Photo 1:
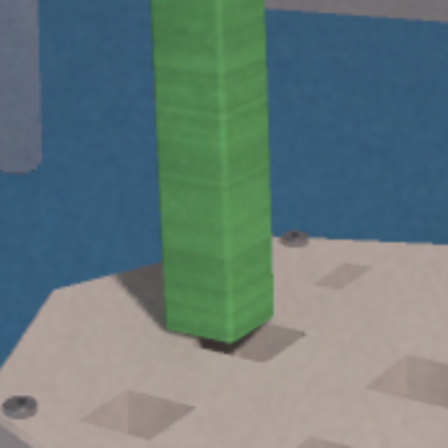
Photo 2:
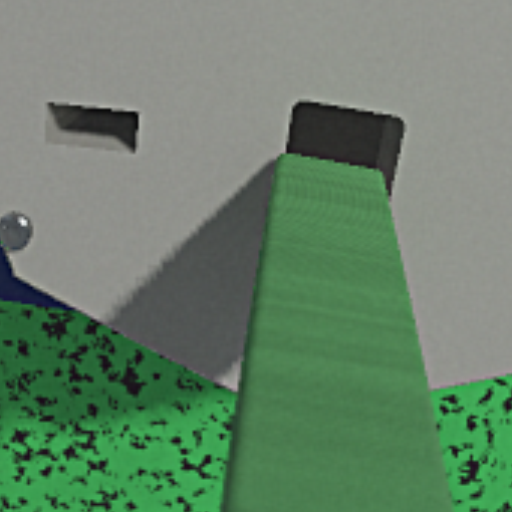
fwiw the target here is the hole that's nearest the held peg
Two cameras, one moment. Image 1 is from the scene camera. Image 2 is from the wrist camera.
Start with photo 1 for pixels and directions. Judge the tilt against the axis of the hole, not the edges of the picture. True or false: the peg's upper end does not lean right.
true
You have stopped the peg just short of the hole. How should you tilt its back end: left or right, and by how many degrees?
Right, 2°
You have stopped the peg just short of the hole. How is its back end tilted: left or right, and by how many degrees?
Left, 2°
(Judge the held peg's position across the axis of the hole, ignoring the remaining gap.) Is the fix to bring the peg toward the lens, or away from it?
Toward the lens, 6.0 mm.
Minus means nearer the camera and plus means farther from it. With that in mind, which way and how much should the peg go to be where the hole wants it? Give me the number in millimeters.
-6.0 mm
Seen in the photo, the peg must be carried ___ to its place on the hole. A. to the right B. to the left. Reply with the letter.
A
